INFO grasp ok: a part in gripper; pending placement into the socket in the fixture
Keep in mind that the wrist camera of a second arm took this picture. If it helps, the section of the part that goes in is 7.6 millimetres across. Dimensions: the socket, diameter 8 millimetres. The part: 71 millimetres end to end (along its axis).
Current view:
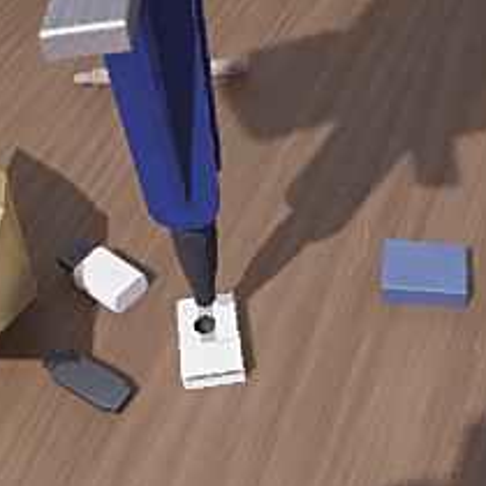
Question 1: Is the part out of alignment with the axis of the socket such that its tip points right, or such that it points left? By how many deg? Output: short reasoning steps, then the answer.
Tip at (205, 298)
30 mm back along its center line: (195, 241)
If it were straight, that would be at (192, 240)
The difference has a component of 2.9 px right
At about 3.33 px/mm, that's 2.9 / 3.33 = 0.9 mm
Its top leans asin(0.9 / 30) = 2° that way, so its tip points left
Answer: Left, 2°
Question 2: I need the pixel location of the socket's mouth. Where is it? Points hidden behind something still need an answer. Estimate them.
(204, 324)
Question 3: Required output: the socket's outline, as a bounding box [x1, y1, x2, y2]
[193, 314, 216, 334]
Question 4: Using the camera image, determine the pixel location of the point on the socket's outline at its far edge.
(202, 315)
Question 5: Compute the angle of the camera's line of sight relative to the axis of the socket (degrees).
35°
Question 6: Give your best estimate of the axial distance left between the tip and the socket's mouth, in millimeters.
11.2 mm
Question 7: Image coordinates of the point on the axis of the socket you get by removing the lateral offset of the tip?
(200, 305)
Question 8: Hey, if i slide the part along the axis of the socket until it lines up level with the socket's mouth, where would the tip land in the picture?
(209, 317)
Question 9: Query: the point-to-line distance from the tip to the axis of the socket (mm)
3.2 mm
